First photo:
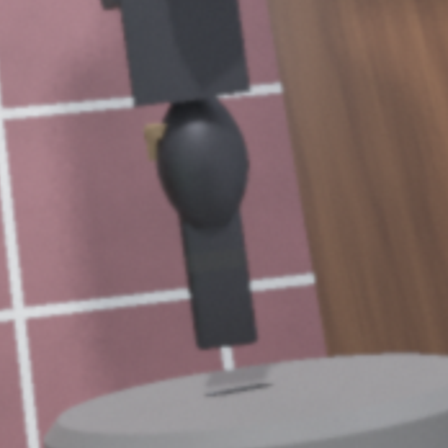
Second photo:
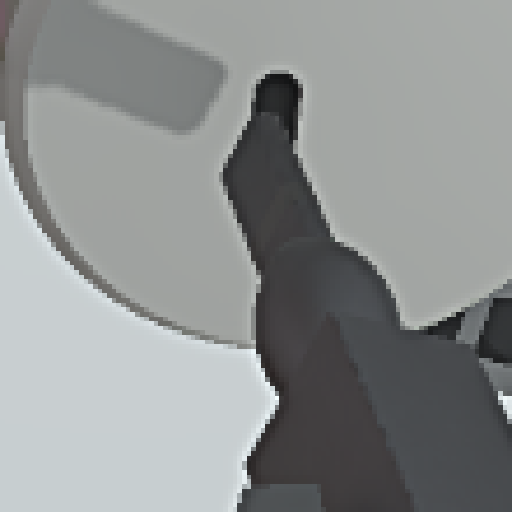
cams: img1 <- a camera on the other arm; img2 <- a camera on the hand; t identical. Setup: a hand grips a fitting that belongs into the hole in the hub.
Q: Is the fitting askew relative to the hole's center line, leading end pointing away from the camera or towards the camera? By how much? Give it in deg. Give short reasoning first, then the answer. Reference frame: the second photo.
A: If it were straight, the fitting would be seen about 34° from end-on
It's seen about 38° from end-on
Its rear end leans 38 - 34 = 4° away from the camera, so its leading end points towards the camera
So: Towards, 4°
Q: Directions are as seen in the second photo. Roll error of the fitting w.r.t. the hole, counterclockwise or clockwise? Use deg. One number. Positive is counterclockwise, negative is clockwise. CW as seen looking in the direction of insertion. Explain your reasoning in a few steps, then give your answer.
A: Across its leading end, its midline runs from (234, 145) to (267, 154)
Matched to the hole, that would run from (232, 150) to (269, 148)
So it's rolled about 20° clockwise
So: -20
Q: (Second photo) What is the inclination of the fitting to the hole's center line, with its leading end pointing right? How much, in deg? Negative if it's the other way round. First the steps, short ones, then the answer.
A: Leading end at (251, 149)
30 mm back along its center line: (374, 443)
If it were straight, that would be at (307, 432)
The difference has a component of 62.8 px right
At about 16.88 px/mm, that's 62.8 / 16.88 = 3.7 mm
Its rear end leans asin(3.7 / 30) = 7° that way, so its leading end points left
So: -7
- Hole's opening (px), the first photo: (239, 389)
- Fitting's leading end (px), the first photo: (227, 344)
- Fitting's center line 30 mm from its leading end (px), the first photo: (189, 66)
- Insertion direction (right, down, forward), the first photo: [0.14, 0.98, -0.14]
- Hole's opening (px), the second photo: (274, 117)
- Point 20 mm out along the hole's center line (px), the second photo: (312, 286)
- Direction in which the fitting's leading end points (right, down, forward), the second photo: [-0.21, -0.40, 0.89]
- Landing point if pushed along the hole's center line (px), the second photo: (244, 114)
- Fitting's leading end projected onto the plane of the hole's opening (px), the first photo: (233, 387)
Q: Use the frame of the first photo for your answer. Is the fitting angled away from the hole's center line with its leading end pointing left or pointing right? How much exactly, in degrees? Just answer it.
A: Left, 1°
